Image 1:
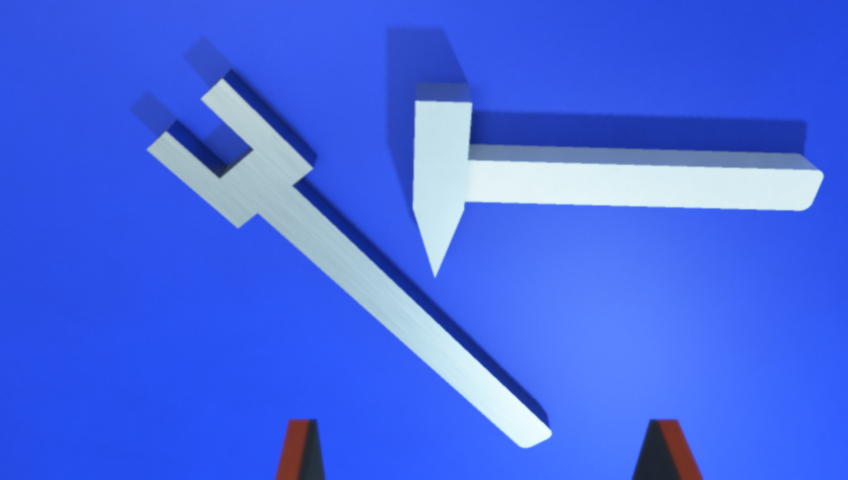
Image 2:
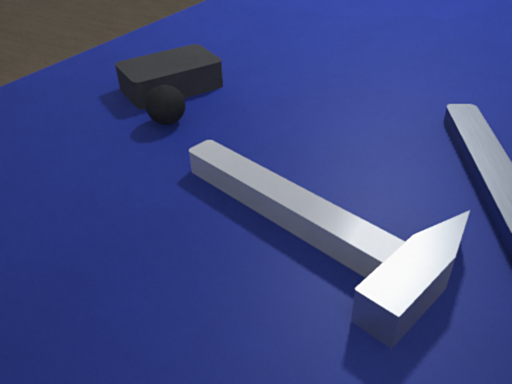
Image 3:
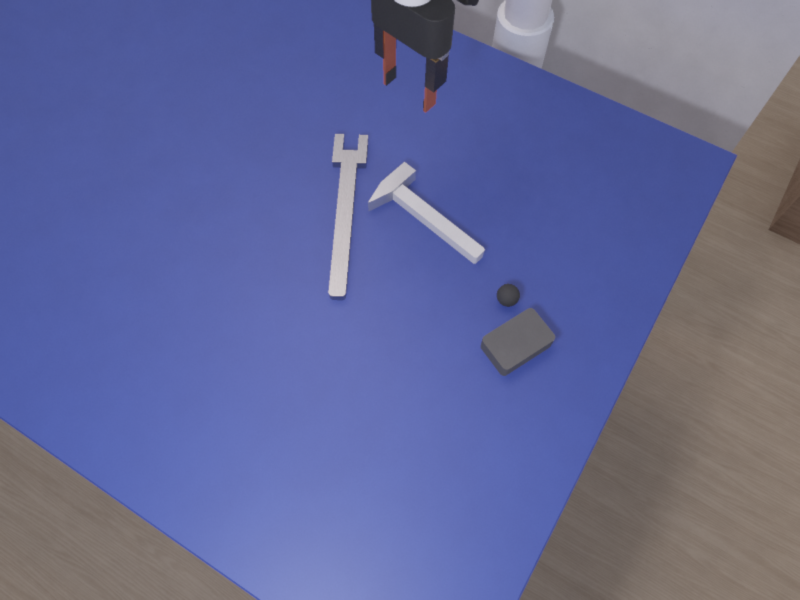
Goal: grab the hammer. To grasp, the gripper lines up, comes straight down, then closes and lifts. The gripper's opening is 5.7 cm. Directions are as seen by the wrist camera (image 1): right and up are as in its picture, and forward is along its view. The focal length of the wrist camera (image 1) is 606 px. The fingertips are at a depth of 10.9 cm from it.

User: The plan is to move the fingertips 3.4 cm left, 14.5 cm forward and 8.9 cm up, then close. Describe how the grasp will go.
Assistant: A finger hits the hammer on the way in.

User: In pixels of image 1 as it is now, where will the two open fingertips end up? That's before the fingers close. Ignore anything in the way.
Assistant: (299, 118) and (435, 118)

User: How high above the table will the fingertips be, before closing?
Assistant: 0.3 cm
